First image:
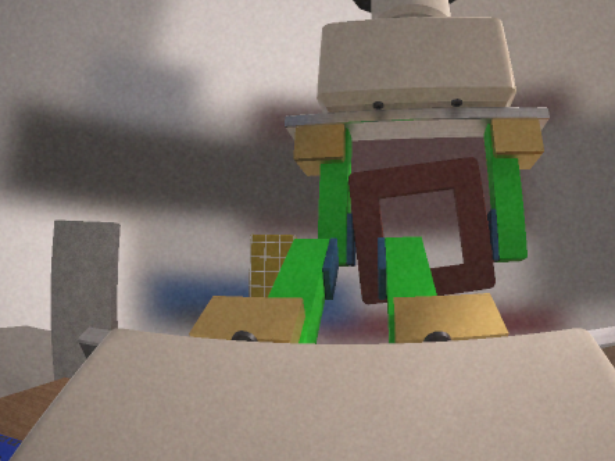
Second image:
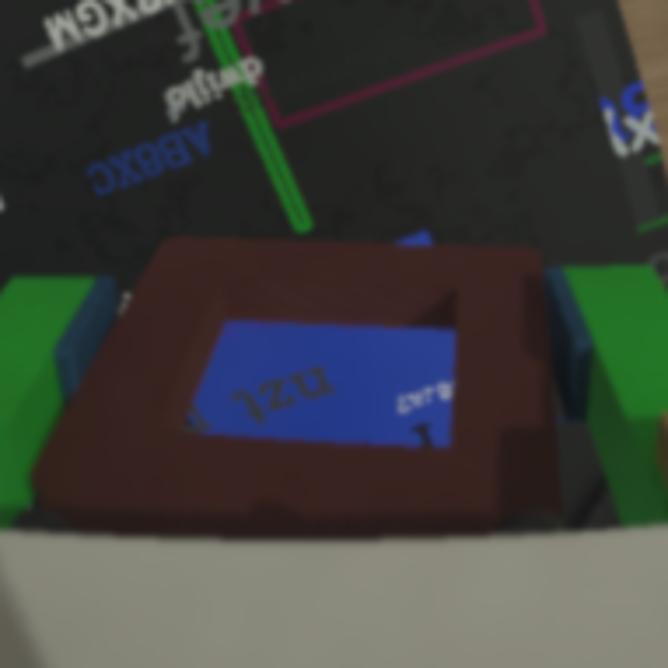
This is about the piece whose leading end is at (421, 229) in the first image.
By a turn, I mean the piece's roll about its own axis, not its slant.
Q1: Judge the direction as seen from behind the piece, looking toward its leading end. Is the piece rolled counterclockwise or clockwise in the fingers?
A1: clockwise
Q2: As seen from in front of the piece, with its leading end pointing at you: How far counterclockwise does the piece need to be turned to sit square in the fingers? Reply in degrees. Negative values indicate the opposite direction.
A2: -6
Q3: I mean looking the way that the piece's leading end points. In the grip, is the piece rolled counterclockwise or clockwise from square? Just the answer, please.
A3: clockwise
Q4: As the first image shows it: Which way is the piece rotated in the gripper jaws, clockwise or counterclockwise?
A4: counterclockwise
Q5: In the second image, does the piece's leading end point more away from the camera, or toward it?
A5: away
